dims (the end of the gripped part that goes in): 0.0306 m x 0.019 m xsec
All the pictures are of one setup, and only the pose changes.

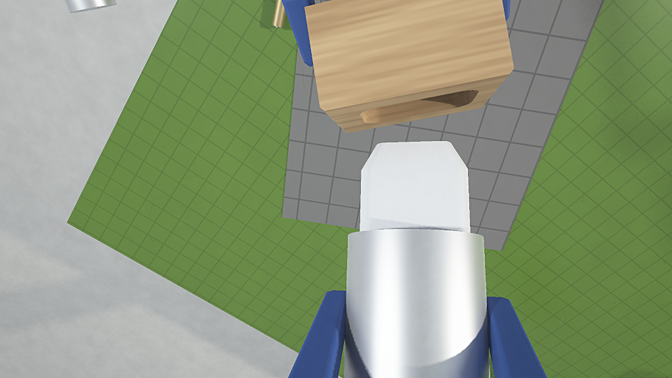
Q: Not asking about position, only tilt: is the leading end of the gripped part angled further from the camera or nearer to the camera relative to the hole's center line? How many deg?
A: Further, 13°

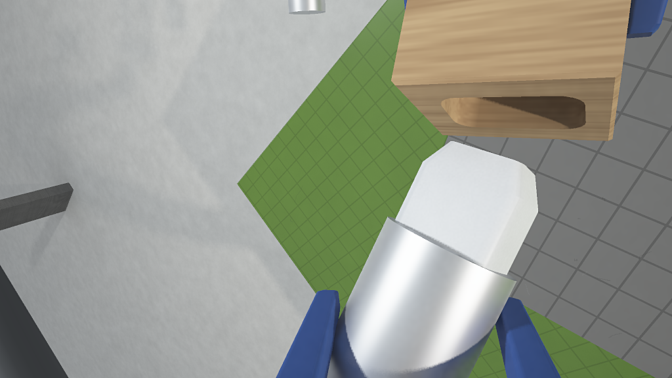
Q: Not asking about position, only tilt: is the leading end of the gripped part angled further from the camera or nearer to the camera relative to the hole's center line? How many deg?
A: Nearer, 4°

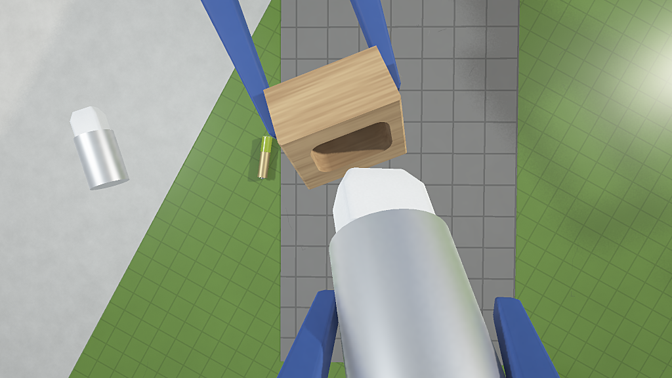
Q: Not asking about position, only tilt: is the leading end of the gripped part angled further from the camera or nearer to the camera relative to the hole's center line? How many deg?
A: Further, 15°

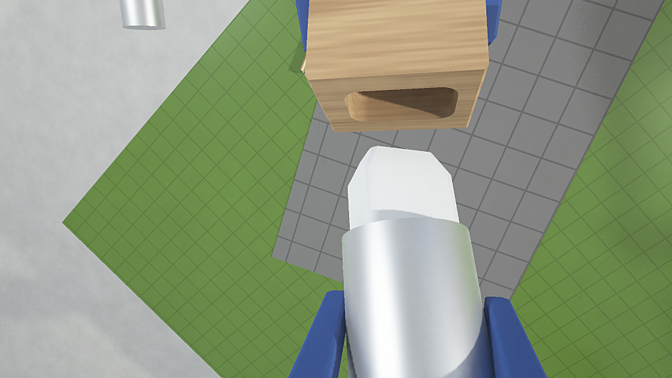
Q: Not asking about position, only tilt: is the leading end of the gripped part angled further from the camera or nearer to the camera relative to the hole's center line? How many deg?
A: Further, 11°

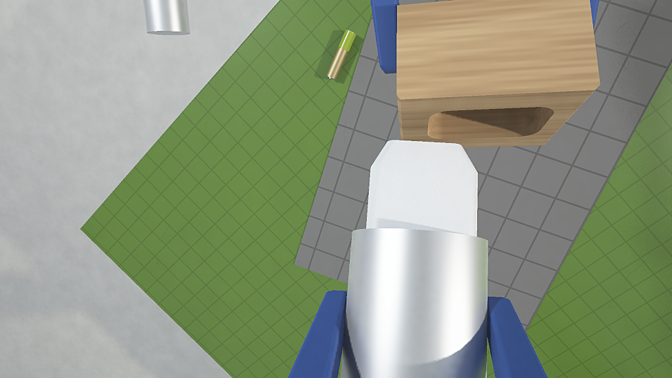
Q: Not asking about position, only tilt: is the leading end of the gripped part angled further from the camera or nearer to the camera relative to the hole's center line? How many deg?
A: 0°
